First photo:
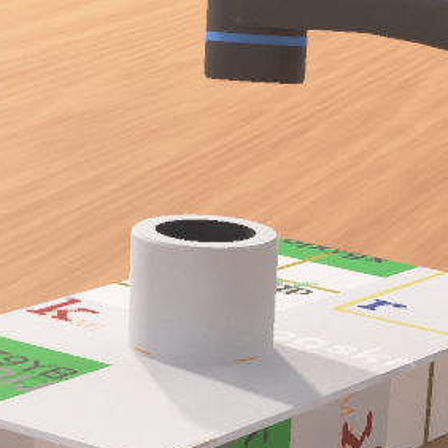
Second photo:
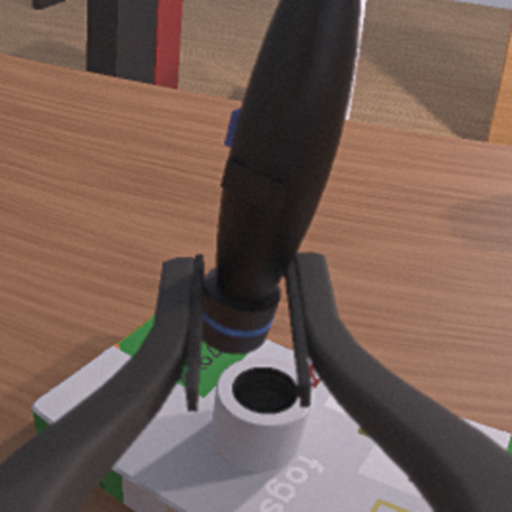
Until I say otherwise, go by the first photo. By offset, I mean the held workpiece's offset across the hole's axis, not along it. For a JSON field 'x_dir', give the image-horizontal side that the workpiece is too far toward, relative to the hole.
right
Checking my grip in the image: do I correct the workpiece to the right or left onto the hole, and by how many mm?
Left, 5.6 mm
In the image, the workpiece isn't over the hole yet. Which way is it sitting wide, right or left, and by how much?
Right, 5.6 mm
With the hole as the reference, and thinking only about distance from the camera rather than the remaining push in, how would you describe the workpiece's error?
Closer to the camera than the target
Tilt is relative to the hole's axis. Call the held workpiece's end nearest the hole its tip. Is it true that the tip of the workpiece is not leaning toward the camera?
No
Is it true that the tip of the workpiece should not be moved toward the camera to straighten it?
Yes
